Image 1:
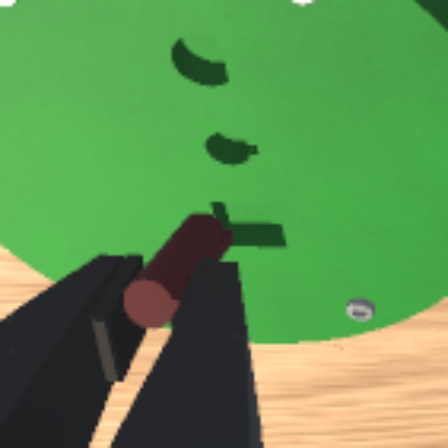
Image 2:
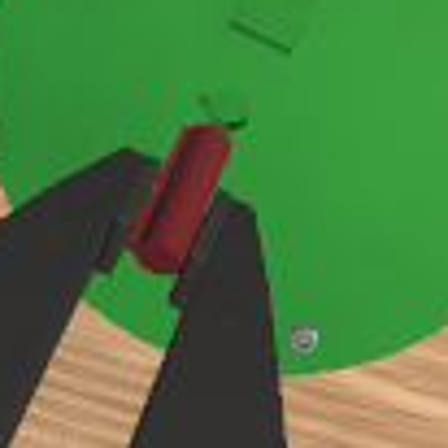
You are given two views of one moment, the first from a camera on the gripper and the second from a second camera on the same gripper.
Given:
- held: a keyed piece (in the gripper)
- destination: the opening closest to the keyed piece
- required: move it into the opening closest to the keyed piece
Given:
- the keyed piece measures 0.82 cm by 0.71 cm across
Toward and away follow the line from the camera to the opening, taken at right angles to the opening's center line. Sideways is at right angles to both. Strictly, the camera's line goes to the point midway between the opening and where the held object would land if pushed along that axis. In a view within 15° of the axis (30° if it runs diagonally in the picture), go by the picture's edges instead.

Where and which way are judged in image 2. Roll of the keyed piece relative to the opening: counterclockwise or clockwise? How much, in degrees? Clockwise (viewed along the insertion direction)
0.8° clockwise
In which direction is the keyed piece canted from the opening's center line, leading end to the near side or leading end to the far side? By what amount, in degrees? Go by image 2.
28.2° to the near side
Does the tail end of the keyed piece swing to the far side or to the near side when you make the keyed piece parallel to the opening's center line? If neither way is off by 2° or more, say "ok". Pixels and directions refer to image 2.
near side
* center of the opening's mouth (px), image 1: [228, 148]
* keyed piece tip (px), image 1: [203, 234]
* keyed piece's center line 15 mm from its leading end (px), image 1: [171, 275]
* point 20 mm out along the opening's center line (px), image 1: [200, 246]
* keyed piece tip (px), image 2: [210, 141]
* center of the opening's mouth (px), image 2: [226, 110]
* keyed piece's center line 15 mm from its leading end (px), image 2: [178, 211]
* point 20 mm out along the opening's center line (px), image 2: [208, 145]
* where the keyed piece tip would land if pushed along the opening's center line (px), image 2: [226, 110]
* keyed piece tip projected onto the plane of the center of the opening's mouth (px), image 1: [228, 148]
